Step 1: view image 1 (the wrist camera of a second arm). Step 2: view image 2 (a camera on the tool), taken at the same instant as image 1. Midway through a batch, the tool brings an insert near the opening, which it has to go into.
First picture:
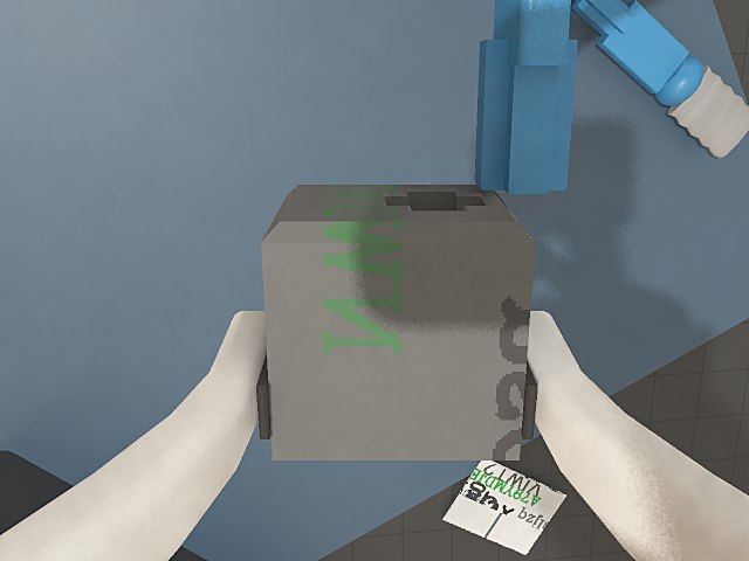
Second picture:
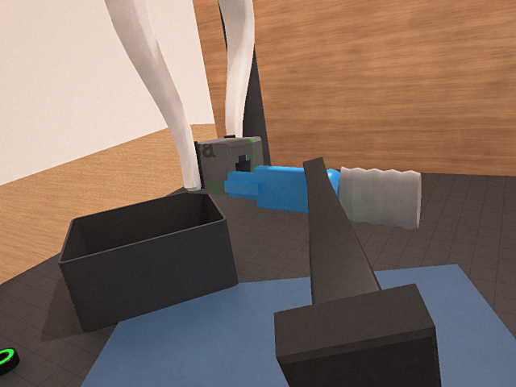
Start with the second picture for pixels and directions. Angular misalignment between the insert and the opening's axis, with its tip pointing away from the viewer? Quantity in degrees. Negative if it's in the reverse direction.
-1
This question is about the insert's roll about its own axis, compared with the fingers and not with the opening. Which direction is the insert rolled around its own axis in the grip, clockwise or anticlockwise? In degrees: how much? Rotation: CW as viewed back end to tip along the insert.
clockwise, 22°
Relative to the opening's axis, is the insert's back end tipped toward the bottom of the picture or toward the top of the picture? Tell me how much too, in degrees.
down, 3°
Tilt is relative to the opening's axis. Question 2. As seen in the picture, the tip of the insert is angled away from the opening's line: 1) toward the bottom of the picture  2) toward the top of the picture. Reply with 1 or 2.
2
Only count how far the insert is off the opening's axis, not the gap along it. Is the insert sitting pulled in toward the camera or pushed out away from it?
Pulled in toward the camera, 10.3 mm.
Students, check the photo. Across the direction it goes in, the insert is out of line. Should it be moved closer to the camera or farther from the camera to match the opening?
Farther
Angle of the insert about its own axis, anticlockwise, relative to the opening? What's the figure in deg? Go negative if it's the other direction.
1
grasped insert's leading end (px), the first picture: (519, 187)
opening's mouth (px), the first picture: (434, 199)
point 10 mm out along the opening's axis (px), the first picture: (436, 117)
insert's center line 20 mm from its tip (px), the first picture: (528, 27)
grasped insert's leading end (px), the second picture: (231, 183)
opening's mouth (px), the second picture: (243, 168)
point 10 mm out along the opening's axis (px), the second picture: (261, 168)
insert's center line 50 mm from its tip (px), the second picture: (332, 193)
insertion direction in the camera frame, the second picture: [-0.84, -0.04, 0.55]
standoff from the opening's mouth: 0.4 mm
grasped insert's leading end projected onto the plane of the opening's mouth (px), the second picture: (230, 183)
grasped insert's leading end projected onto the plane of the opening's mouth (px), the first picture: (519, 190)
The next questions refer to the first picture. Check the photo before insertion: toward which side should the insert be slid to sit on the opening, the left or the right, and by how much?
The left, 10.7 mm
